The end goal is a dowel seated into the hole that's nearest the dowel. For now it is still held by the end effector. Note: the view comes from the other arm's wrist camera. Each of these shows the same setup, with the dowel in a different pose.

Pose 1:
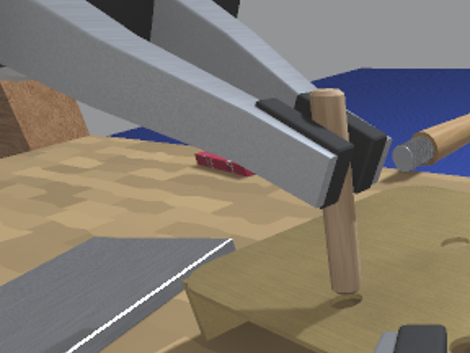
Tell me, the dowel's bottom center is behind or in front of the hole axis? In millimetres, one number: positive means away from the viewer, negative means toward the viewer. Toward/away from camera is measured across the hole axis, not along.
1.1
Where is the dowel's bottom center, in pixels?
(347, 290)
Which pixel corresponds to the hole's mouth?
(345, 300)
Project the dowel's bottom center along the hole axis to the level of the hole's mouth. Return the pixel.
(348, 298)

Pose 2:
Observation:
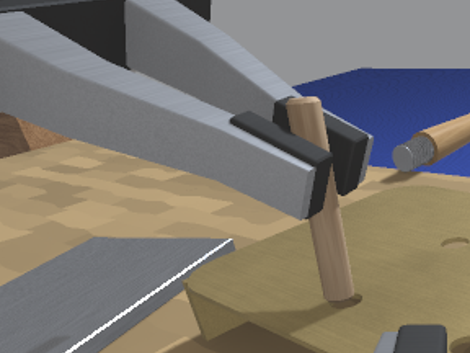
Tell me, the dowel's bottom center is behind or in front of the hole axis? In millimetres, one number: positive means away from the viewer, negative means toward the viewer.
-0.9
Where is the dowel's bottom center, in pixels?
(340, 298)
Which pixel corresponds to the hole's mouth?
(345, 300)
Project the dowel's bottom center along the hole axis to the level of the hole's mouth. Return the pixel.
(340, 303)

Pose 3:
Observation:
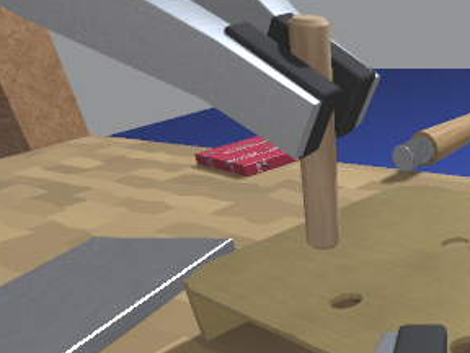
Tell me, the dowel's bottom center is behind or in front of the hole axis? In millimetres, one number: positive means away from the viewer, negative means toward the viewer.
-5.8
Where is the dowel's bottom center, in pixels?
(323, 243)
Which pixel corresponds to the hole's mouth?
(345, 300)
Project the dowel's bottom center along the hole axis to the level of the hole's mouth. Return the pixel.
(339, 311)

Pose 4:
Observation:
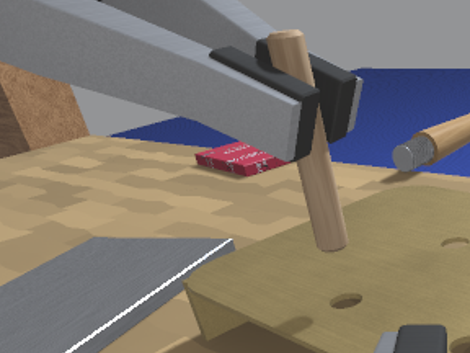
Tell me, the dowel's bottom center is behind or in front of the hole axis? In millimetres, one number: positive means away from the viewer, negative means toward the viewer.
0.0
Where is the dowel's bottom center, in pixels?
(333, 247)
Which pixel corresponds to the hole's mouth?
(345, 300)
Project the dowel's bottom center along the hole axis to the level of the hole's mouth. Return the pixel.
(345, 300)

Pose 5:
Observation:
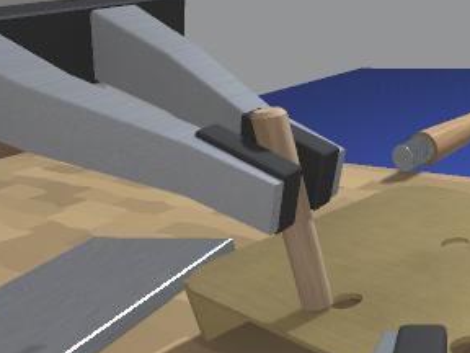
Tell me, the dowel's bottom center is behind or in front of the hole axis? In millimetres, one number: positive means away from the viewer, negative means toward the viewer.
-1.2
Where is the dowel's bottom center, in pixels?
(318, 307)
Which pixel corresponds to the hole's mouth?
(345, 300)
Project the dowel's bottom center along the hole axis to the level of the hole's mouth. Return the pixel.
(318, 308)

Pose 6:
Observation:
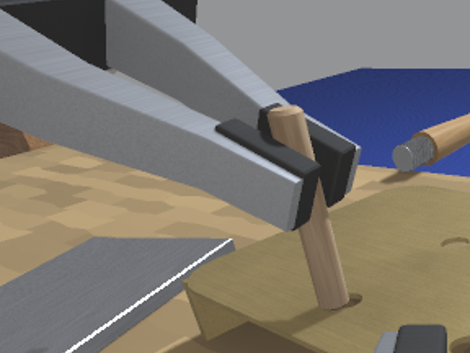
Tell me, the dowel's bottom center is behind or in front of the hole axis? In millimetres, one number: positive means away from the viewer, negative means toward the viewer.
-2.0
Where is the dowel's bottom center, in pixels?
(334, 305)
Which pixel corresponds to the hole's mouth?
(345, 300)
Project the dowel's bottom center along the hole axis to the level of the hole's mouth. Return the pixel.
(335, 306)
